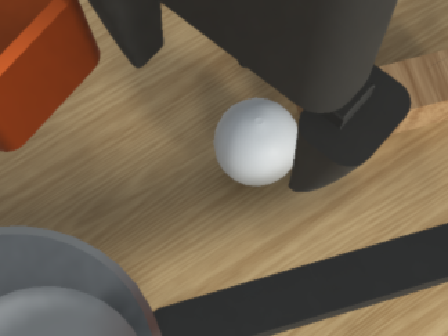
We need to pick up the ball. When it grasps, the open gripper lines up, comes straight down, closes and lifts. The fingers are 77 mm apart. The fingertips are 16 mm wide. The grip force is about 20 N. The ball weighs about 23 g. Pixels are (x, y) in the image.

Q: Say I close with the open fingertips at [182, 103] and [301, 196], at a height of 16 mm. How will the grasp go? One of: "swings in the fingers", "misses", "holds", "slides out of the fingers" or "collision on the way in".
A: holds
